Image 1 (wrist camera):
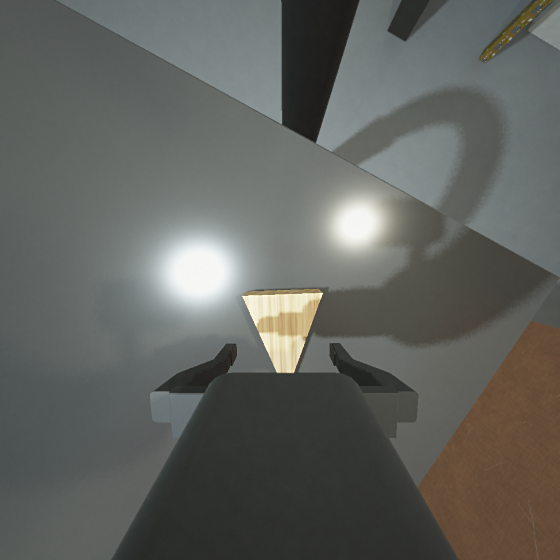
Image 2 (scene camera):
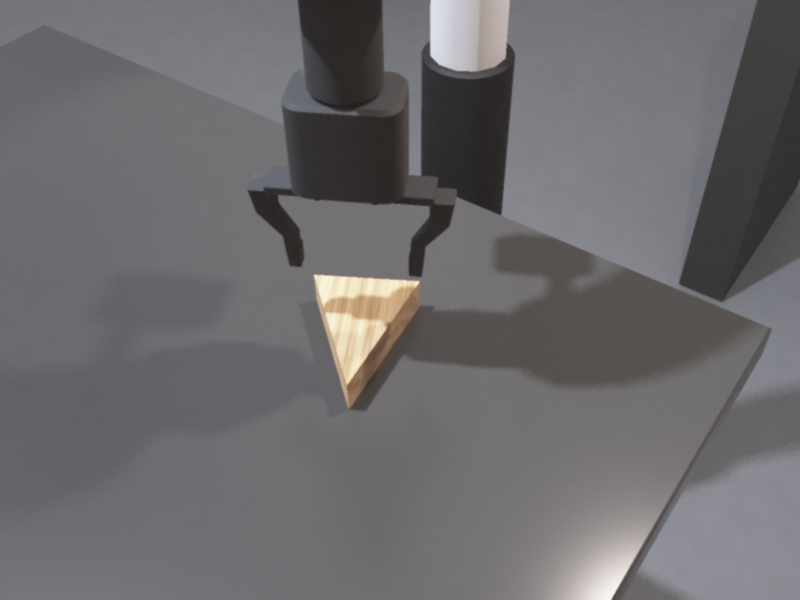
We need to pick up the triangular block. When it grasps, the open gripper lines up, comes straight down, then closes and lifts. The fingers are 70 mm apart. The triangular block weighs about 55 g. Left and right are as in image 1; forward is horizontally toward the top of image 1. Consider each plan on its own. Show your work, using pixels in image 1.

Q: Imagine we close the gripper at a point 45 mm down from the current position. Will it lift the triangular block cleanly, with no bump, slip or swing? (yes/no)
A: Open fingertips: (246, 329) and (319, 328)
Their height above the table: 22 mm
Way in: clear.
The fingers overlap it by 3 mm from their tips.
Width at the pads: 52 mm
Once gripped, the pads press on it about 20° from head-on.
Weight: about 55 g
Center of mass: (283, 324), 2 mm horizontally from the middle of where it's gripped
The pads can hold that.
Answer: yes

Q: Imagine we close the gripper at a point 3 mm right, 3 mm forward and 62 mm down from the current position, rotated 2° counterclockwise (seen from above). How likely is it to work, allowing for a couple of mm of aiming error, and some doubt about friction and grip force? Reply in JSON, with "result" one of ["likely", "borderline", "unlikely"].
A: Open fingertips: (251, 321) and (319, 319)
Their height above the table: 5 mm
Way in: clear.
The fingers overlap it by 20 mm from their tips.
Width at the pads: 54 mm
Once gripped, the pads press on it about 20° from head-on.
Weight: about 55 g
Center of mass: (283, 324), 1 mm horizontally from the middle of where it's gripped
The pads can hold that.
Answer: {"result": "likely"}

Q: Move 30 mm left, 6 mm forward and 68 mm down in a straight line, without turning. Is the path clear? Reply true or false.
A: Path of the gripper's tip: (282, 349) to (254, 315)
Height above the table: 67 mm to -1 mm
After 48 mm, a finger hits the triangular block at (300, 320).
Answer: false
